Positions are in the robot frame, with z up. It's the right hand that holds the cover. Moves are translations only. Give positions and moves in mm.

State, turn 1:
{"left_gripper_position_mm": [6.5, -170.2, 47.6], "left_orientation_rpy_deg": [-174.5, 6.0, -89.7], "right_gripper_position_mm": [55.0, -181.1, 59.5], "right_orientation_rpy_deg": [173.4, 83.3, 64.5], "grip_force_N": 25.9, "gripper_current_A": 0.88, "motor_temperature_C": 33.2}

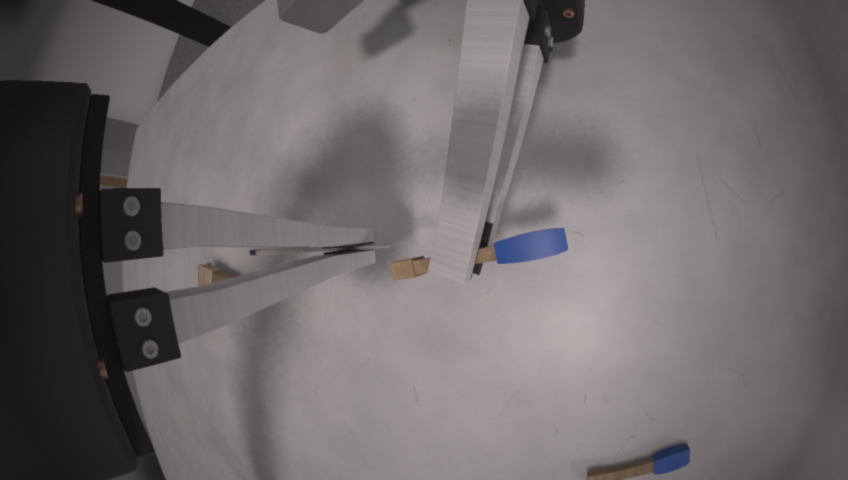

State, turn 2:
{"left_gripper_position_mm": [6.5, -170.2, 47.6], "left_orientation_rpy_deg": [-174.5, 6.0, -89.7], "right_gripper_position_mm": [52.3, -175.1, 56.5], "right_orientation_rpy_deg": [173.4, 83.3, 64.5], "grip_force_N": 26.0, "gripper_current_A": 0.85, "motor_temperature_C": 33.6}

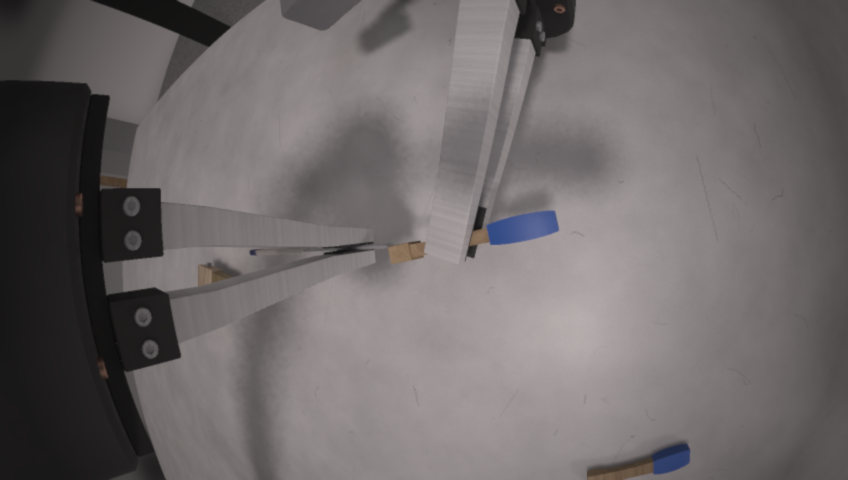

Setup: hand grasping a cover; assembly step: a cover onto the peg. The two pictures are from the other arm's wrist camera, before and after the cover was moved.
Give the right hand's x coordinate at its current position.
52.3 mm
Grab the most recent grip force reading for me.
26.0 N
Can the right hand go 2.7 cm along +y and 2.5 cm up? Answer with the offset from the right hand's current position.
[0.0, 27.0, 25.0]
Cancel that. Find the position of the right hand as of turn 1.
[55.0, -181.1, 59.5]
